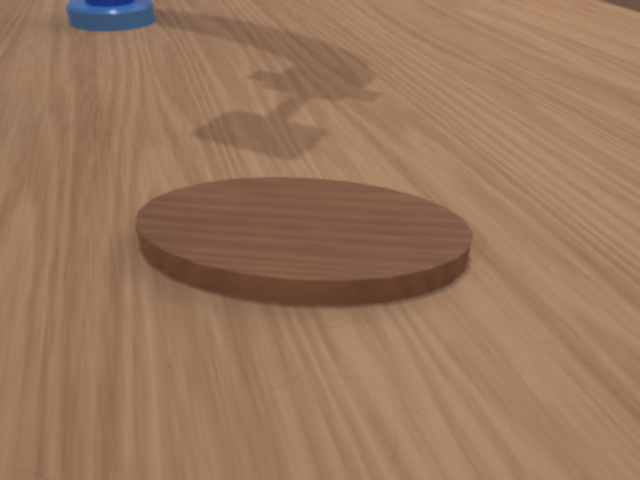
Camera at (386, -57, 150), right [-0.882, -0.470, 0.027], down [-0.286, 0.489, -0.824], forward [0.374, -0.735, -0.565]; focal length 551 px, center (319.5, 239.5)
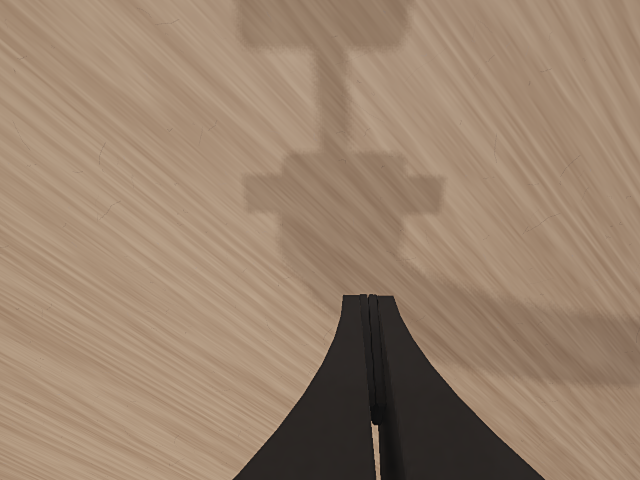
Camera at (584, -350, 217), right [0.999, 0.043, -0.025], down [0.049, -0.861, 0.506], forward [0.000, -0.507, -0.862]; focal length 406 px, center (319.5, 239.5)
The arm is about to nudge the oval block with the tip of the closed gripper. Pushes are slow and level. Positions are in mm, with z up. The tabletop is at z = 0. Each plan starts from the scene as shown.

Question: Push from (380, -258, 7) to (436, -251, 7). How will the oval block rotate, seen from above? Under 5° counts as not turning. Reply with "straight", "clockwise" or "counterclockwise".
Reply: straight

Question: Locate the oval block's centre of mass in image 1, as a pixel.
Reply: (302, 233)

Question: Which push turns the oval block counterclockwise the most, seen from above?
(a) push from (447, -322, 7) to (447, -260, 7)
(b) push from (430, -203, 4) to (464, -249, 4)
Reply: (b)

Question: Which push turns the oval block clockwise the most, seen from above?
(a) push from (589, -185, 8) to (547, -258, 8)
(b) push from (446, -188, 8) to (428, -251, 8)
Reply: (a)
